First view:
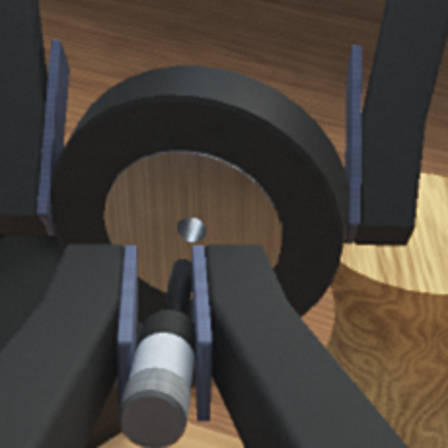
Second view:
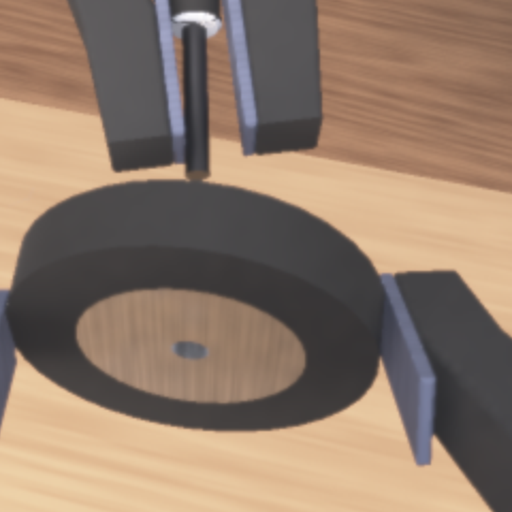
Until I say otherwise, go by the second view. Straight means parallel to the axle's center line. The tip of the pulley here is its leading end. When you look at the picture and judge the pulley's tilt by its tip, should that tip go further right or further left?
The tip should go further left.
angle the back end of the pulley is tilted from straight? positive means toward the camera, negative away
+15°
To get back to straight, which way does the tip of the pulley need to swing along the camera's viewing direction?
Toward the camera
